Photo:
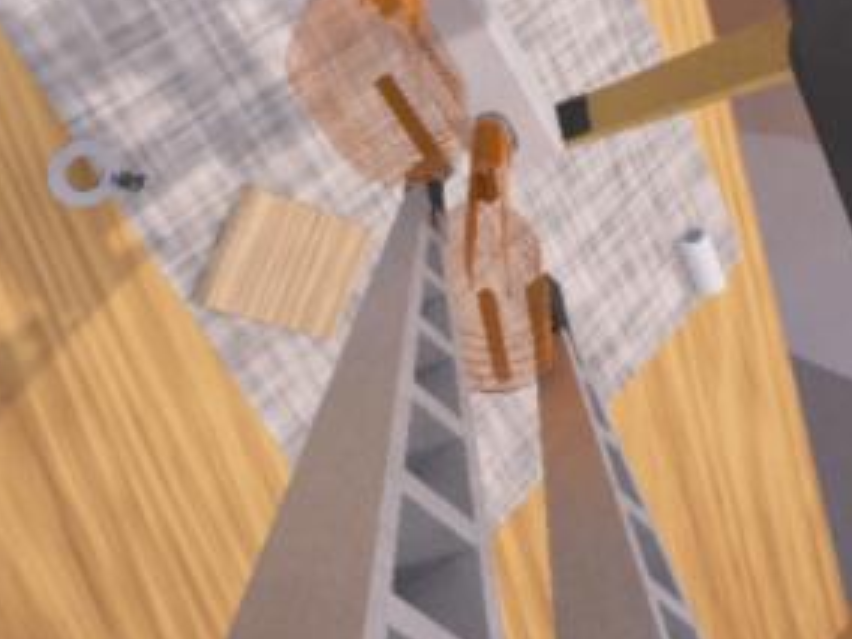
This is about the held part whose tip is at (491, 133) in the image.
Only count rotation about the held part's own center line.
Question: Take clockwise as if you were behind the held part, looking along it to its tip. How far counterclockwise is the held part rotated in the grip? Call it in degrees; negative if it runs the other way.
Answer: -30.9

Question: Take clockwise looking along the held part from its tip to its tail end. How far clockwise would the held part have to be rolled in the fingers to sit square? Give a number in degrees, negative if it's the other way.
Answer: 30.9

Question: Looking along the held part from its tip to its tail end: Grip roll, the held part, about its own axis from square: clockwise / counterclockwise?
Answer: counterclockwise

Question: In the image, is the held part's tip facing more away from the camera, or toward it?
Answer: away

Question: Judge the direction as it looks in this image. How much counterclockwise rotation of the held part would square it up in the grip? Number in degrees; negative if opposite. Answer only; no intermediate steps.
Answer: 30.9
